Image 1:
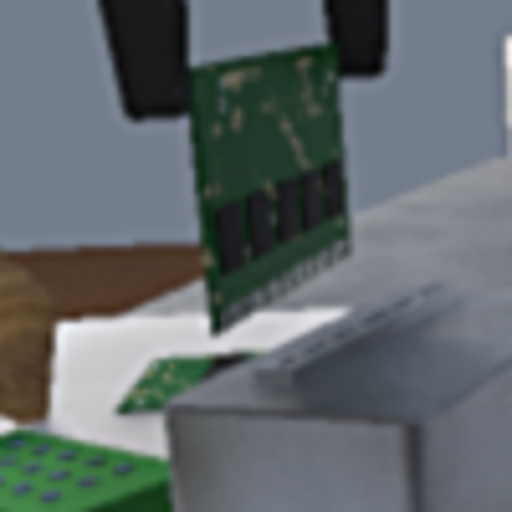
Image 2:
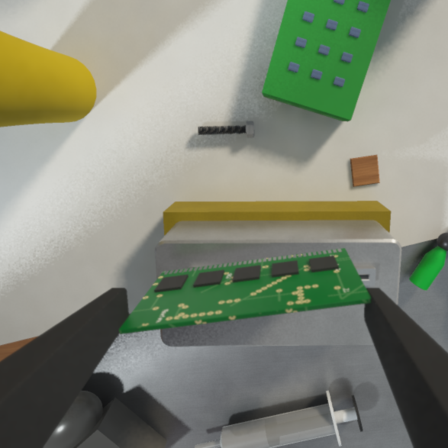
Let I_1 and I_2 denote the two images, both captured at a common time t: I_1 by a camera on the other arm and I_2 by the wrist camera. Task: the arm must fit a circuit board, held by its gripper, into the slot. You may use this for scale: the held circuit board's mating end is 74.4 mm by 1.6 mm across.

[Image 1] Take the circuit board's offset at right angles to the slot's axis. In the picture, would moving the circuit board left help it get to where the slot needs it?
No
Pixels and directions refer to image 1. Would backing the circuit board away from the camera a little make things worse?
No
